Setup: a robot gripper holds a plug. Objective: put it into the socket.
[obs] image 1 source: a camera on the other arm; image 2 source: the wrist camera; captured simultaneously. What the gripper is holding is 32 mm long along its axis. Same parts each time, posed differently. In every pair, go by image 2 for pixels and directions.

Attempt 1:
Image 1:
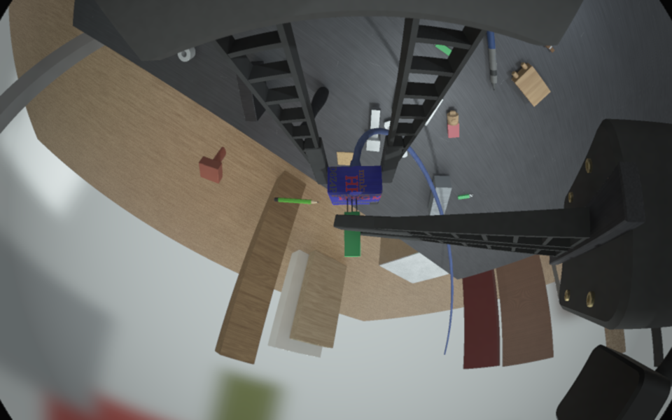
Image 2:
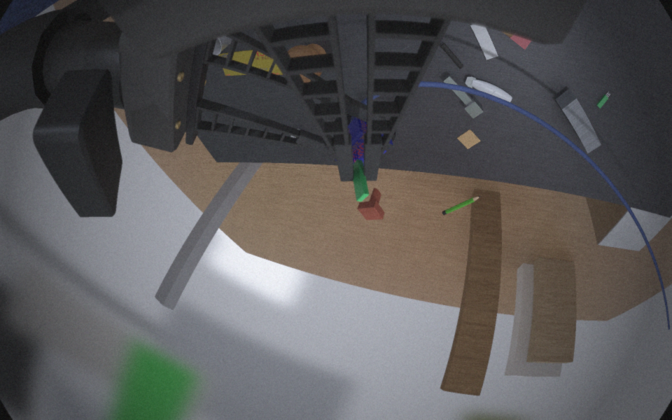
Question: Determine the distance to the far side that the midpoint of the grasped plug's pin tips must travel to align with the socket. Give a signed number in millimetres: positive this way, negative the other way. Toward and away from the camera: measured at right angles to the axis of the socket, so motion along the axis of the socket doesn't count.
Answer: -1.8
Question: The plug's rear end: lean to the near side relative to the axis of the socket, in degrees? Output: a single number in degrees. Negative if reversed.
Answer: -1
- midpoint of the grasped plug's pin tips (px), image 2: [354, 153]
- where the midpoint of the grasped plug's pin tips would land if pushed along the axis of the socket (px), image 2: [354, 152]
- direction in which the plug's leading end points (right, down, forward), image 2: [-0.10, -0.89, 0.44]

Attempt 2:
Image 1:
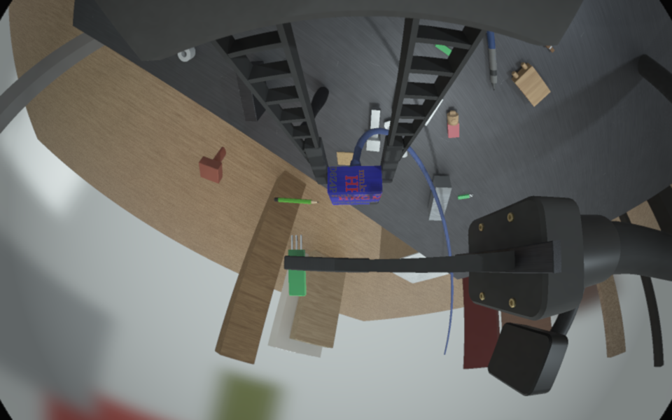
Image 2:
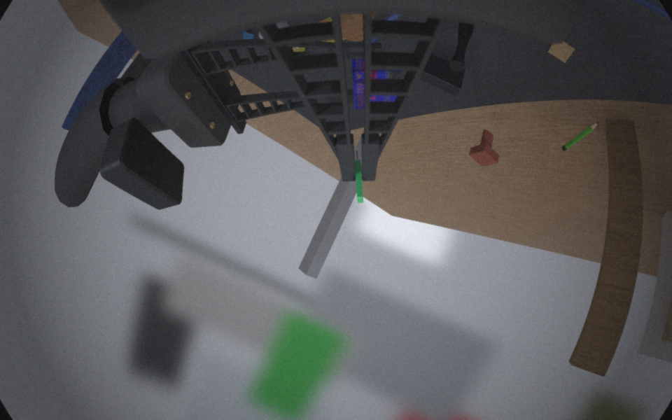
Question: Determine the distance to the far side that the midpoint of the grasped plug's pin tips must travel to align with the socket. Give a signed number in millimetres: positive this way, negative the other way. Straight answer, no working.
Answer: -32.0
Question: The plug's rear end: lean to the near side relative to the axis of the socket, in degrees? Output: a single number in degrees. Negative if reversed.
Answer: 1
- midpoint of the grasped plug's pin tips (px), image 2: [357, 152]
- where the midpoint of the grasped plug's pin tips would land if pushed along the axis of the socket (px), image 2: [356, 125]
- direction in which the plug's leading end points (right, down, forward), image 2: [-0.02, -0.94, 0.34]
